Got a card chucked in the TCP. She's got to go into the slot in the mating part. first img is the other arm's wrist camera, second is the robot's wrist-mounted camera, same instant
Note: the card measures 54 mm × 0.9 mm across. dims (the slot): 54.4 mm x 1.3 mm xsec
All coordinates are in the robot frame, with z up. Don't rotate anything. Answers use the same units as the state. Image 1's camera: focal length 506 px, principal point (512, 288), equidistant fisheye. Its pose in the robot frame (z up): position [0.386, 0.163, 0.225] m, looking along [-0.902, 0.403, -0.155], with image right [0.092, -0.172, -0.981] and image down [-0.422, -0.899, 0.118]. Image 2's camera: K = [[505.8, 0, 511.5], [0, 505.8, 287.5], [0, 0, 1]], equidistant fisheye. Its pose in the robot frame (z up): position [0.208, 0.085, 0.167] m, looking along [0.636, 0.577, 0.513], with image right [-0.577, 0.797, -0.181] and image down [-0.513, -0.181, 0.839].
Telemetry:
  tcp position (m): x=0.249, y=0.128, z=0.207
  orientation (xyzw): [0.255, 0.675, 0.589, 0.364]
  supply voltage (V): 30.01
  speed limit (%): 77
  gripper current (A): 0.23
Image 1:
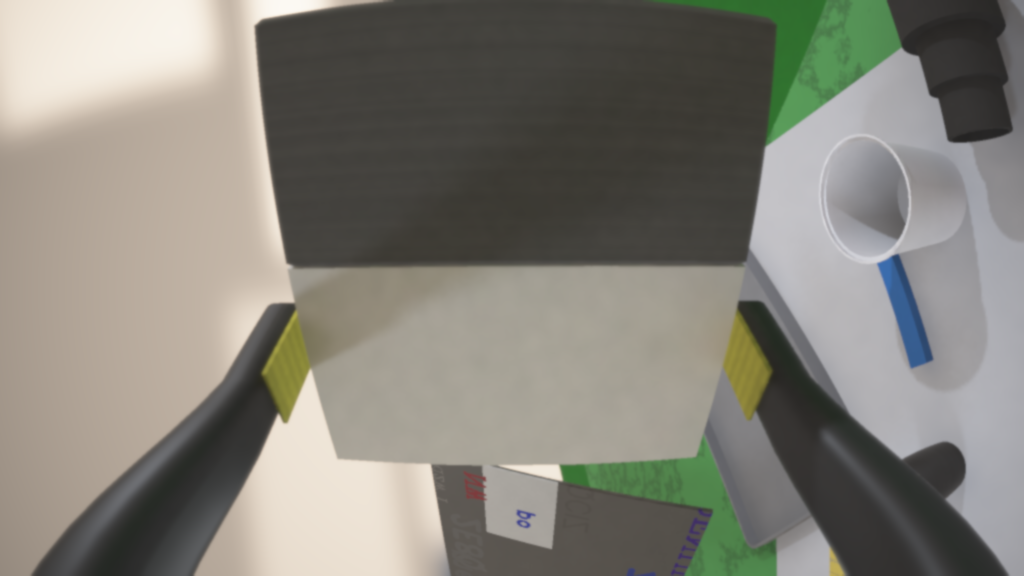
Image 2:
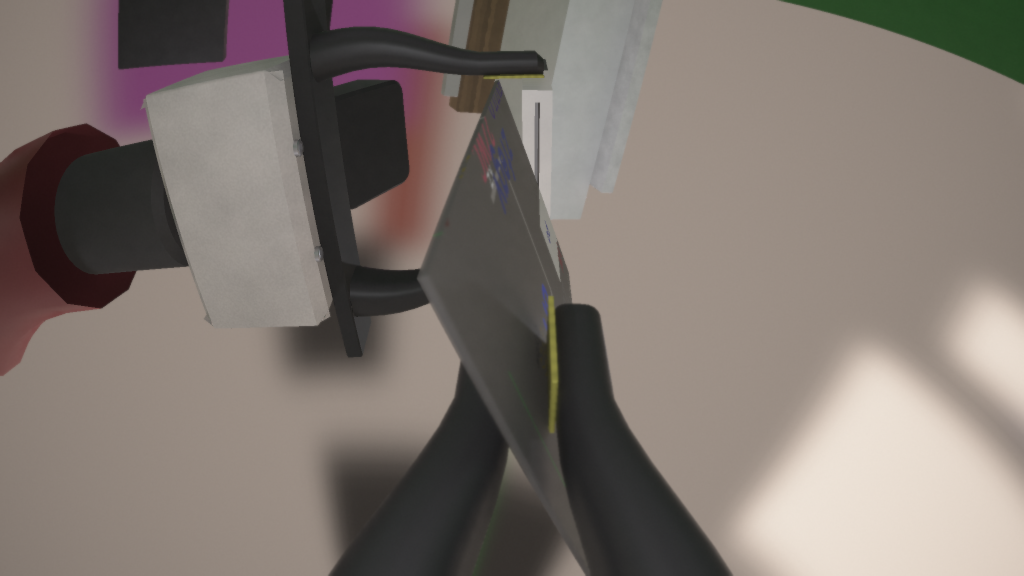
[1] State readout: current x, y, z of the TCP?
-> x=0.249, y=0.128, z=0.207
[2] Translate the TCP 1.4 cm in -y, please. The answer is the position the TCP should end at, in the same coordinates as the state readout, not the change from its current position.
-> x=0.249, y=0.114, z=0.207
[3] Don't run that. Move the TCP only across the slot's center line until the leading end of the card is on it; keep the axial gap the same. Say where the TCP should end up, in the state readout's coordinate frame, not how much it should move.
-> x=0.248, y=0.130, z=0.215
